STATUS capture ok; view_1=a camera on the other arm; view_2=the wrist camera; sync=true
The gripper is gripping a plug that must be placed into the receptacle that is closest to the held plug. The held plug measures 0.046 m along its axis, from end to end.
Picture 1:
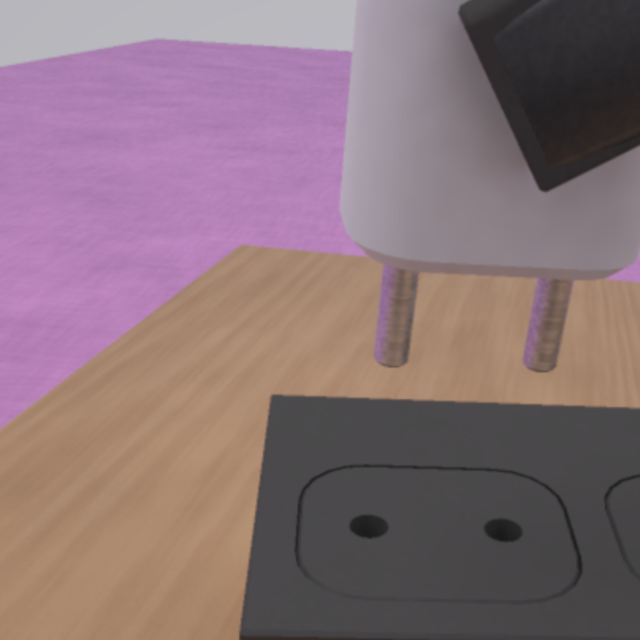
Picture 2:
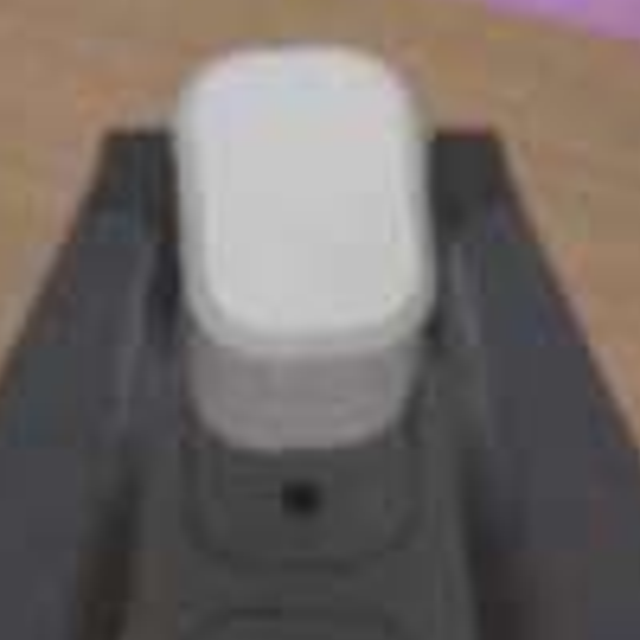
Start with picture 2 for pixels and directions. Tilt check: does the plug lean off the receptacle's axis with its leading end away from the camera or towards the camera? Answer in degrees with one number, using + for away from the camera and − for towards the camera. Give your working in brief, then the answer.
If it were straight, the plug would be seen about 24° from end-on
It's seen about 21° from end-on
Its back end leans 24 - 21 = 3° towards the camera, so its leading end points away from the camera
=> 3
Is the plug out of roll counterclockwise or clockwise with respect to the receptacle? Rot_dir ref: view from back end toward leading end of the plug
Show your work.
Across its leading end, its midline runs from (270, 363) to (304, 361)
Matched to the receptacle, that would run from (270, 361) to (304, 362)
So it's rolled about 6° counterclockwise
=> counterclockwise
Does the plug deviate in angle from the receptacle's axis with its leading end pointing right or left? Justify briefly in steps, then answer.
Leading end at (287, 362)
30 mm back along its center line: (297, 259)
If it were straight, that would be at (290, 247)
The difference has a component of 7.6 px right
At about 9.51 px/mm, that's 7.6 / 9.51 = 0.8 mm
Its back end leans asin(0.8 / 30) = 2° that way, so its leading end points left
=> left
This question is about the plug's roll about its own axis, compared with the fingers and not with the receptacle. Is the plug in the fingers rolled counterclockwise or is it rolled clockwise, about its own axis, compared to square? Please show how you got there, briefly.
Across its leading end, its midline runs from (270, 363) to (304, 361)
Square in the fingers, that would run from (270, 361) to (304, 362)
So it's rolled about 5° counterclockwise
=> counterclockwise
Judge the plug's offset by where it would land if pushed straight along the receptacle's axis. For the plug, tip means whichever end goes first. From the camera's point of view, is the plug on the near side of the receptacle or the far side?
The near side.
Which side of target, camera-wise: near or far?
Near.
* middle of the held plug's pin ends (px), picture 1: (465, 364)
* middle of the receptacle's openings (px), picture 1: (436, 528)
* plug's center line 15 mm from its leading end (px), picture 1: (483, 249)
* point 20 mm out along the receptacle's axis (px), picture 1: (449, 405)
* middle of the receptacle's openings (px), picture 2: (301, 433)
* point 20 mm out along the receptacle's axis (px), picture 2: (304, 376)
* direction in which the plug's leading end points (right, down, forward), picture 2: [-0.06, 0.60, 0.80]
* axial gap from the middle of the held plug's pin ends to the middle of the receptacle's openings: 27.2 mm
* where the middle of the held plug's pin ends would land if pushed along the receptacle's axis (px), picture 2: (285, 441)
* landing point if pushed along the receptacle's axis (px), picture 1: (446, 537)
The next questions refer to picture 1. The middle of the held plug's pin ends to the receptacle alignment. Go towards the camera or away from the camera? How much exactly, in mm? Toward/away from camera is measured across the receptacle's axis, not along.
2.0 mm away
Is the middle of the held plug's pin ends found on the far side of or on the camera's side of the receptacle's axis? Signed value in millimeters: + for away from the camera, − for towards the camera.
-2.0
